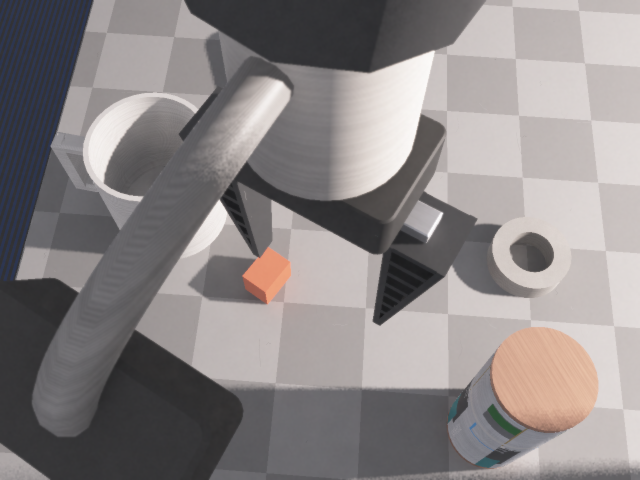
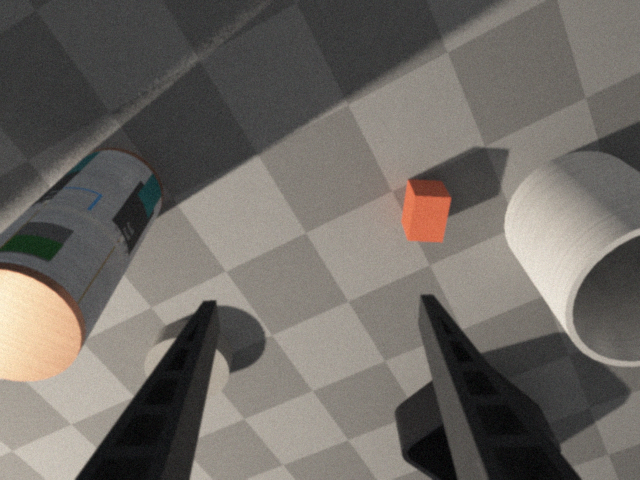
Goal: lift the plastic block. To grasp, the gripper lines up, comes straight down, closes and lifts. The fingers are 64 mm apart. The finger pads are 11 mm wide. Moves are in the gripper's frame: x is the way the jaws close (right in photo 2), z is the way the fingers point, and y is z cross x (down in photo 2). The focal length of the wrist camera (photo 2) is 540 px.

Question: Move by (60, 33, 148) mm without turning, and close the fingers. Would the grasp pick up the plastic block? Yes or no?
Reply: Yes

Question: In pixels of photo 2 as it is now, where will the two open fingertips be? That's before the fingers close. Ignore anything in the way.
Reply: (362, 208) and (471, 205)

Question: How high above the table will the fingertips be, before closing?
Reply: 12 mm
